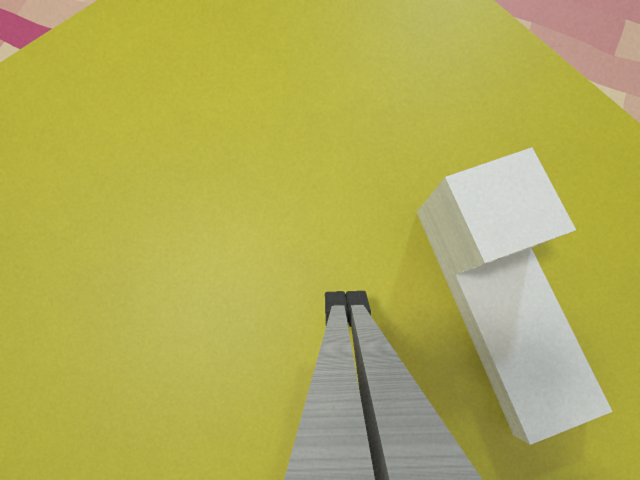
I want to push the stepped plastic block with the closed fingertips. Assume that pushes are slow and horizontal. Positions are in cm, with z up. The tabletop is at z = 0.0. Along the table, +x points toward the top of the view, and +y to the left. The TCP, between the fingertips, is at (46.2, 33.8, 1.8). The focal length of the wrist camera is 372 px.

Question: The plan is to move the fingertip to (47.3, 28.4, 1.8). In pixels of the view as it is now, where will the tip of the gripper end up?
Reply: (470, 272)

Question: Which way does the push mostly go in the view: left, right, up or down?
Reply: right

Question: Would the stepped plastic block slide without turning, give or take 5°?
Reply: Yes.
